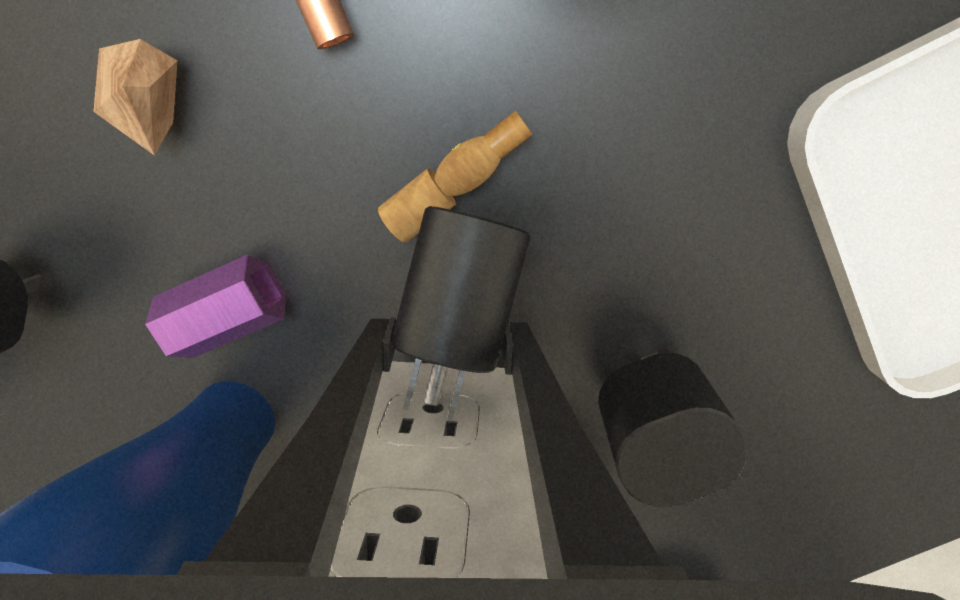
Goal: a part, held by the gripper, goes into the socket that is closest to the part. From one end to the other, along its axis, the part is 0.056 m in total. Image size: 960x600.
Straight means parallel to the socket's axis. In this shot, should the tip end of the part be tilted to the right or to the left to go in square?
It should be tilted to the right.
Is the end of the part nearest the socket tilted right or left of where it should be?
left
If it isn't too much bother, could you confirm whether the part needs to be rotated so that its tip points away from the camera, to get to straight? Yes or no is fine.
Yes
